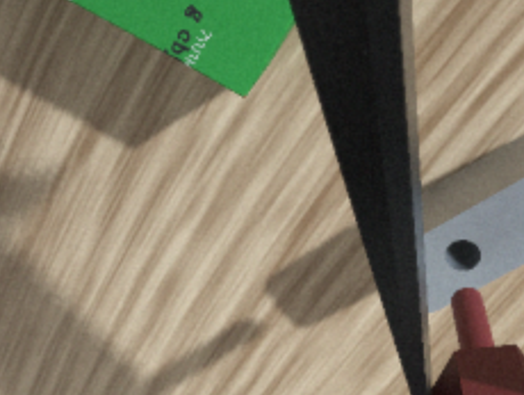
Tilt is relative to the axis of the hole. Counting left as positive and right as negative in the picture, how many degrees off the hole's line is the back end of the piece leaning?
-7.0°
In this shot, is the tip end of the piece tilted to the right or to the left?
It's tilted to the left.
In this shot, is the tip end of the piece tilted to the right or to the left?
It's tilted to the left.
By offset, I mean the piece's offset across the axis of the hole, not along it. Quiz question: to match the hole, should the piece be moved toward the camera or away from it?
Toward it
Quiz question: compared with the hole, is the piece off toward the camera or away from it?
Away from it
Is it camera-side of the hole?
No.
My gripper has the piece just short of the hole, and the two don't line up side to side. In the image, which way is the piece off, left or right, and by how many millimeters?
Right, 1 mm
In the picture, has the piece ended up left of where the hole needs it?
No
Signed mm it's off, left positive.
-1 mm
